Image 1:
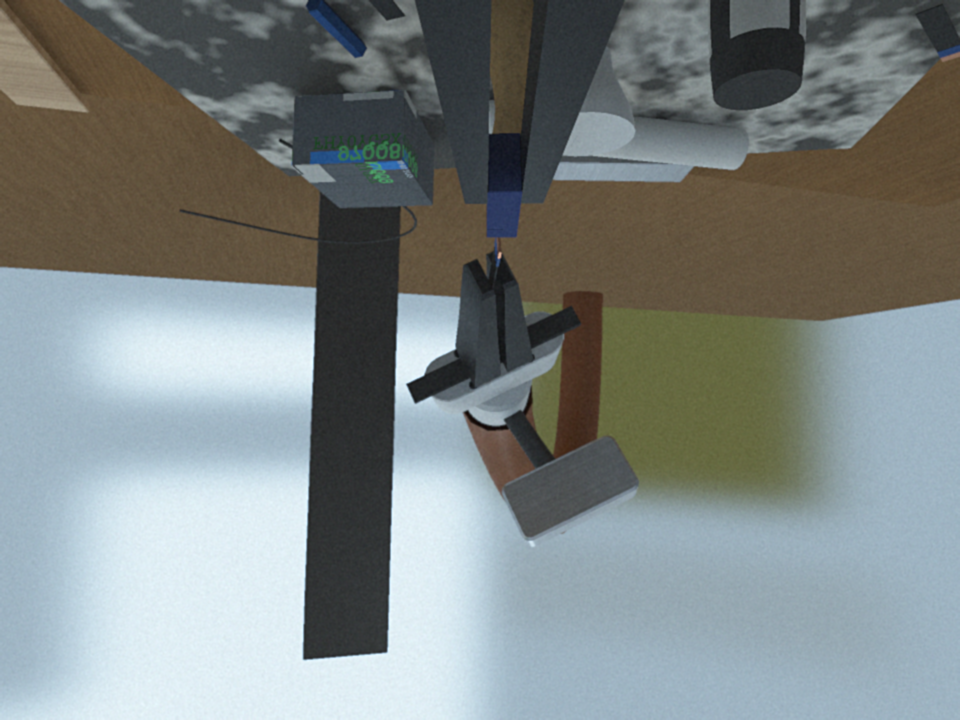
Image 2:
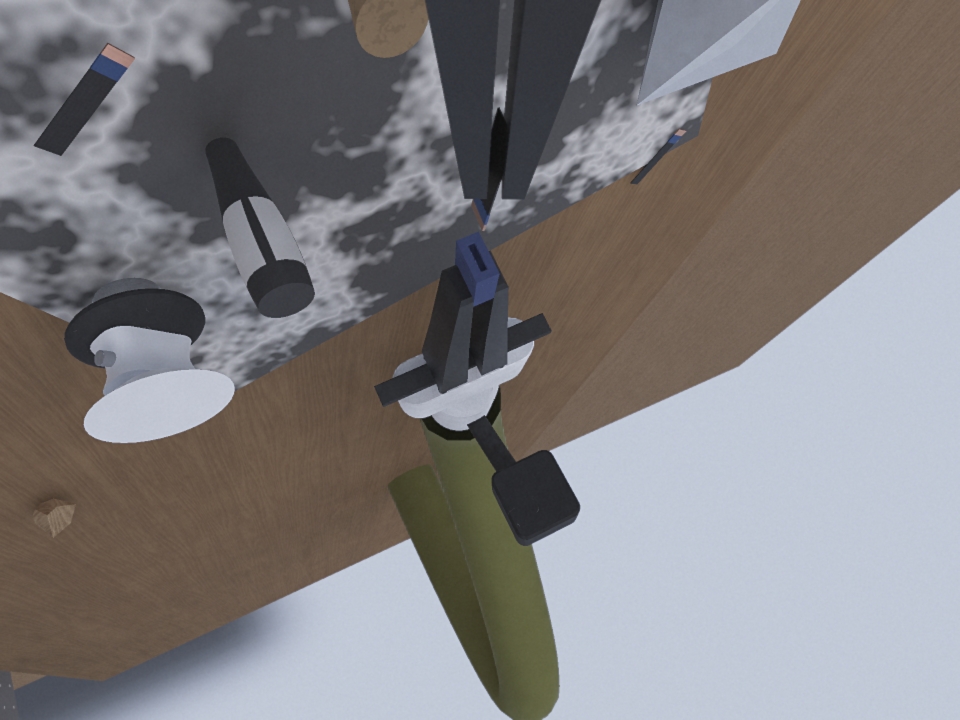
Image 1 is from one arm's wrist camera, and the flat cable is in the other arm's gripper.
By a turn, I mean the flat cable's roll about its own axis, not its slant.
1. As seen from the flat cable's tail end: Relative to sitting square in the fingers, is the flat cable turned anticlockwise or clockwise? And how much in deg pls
22° anticlockwise

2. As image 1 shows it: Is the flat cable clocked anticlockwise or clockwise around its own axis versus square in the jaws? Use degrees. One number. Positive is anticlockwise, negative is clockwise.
-22

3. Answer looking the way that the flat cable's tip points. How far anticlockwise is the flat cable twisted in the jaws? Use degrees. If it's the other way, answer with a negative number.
22
